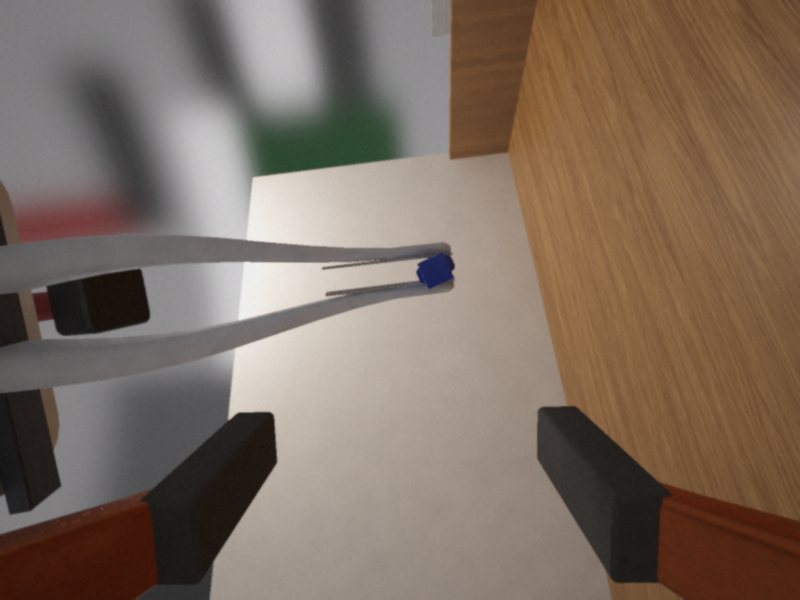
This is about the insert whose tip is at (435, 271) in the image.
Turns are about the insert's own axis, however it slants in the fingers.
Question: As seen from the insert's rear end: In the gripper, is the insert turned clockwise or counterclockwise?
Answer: clockwise
